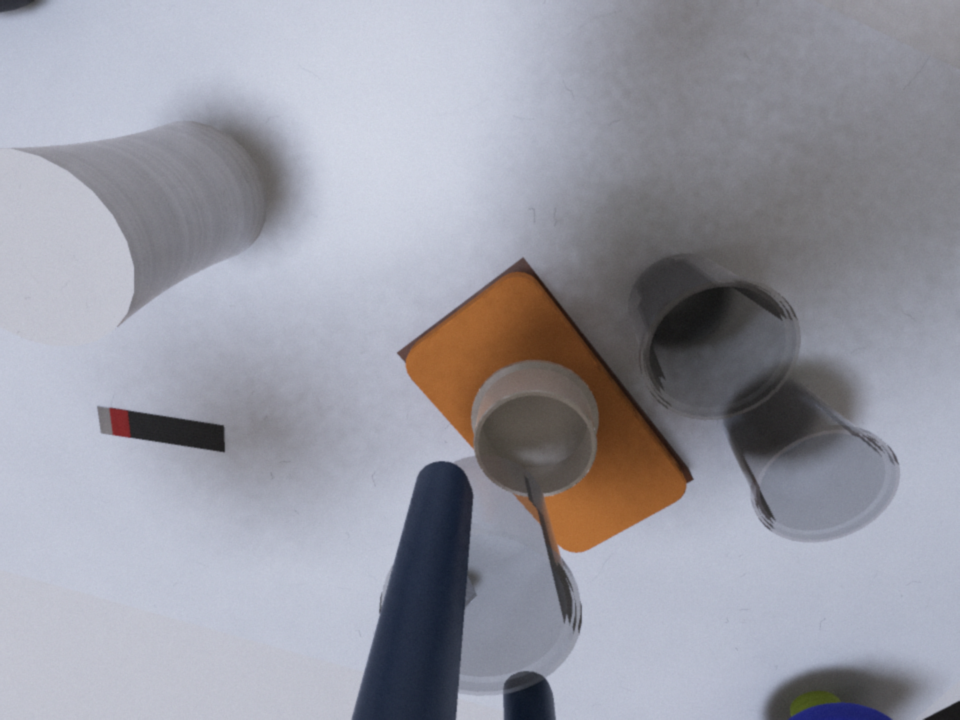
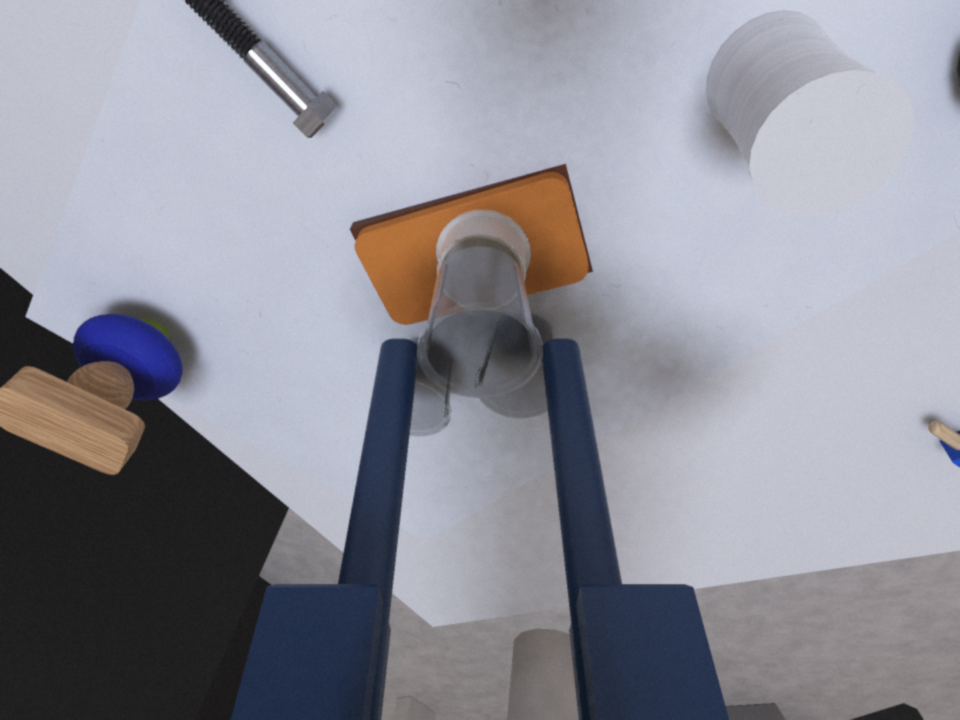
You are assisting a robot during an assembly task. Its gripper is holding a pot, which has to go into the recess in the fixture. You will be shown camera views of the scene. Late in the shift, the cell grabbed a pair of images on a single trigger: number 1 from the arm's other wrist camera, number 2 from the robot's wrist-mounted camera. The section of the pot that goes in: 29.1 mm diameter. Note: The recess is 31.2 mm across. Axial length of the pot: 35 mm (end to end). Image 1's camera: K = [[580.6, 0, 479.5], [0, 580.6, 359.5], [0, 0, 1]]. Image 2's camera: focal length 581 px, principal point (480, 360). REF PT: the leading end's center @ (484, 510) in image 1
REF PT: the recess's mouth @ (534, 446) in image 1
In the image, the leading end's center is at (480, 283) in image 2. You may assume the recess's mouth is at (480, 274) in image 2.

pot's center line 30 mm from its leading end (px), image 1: (481, 597)
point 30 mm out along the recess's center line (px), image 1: (535, 514)
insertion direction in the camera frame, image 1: [0.08, -0.38, 0.92]
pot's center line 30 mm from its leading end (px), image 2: (480, 343)
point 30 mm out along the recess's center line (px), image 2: (475, 320)
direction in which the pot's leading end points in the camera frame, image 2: [0.00, -0.70, 0.72]
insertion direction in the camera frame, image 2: [0.06, -0.64, 0.77]
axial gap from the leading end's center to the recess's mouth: 25.4 mm
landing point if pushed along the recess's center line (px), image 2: (484, 246)
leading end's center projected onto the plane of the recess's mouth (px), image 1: (491, 454)

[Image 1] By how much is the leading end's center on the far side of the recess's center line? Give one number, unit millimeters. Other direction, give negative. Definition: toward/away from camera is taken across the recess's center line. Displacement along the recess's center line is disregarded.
3.3

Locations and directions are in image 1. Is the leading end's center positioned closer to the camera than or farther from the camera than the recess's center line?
farther

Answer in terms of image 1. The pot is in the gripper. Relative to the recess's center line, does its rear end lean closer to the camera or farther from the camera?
closer

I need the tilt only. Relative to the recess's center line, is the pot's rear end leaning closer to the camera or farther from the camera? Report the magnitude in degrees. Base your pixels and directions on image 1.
closer, 5 degrees

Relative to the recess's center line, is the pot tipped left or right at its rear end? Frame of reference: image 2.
right

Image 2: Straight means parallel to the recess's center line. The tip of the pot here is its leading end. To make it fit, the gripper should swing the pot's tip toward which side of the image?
Right

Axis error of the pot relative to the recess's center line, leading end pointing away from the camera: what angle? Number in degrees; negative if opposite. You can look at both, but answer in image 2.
-4

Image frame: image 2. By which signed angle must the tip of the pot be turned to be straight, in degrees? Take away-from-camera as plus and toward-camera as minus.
+4°
